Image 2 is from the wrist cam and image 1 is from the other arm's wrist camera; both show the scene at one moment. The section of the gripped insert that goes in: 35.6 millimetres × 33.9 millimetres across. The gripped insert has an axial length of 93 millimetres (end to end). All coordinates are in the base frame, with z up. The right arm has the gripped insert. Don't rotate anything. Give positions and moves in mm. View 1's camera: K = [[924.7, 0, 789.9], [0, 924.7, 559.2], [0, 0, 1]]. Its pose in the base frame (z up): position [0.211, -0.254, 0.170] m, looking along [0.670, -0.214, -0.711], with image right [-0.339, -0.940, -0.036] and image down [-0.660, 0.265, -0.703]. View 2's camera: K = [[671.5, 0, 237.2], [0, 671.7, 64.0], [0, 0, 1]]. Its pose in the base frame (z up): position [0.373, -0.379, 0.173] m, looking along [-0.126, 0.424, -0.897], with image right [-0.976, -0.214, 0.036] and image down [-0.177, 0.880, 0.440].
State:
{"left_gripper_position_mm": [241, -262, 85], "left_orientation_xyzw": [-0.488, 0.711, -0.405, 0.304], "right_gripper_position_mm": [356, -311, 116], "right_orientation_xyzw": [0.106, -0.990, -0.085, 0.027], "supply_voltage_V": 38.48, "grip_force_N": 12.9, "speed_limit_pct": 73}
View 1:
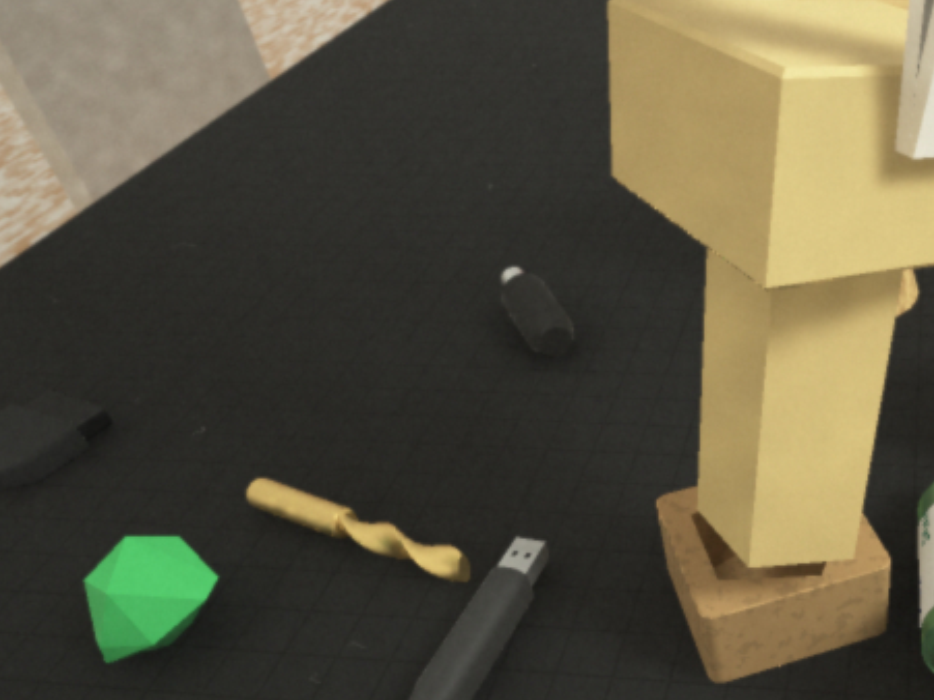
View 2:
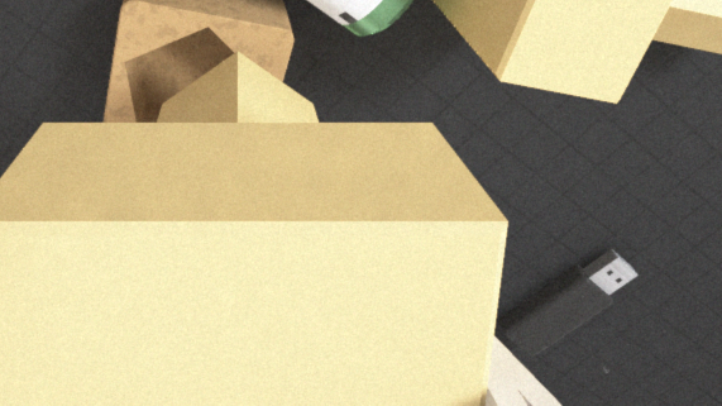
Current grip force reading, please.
12.9 N
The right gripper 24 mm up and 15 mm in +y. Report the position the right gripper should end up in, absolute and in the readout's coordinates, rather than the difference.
[356, -296, 140]
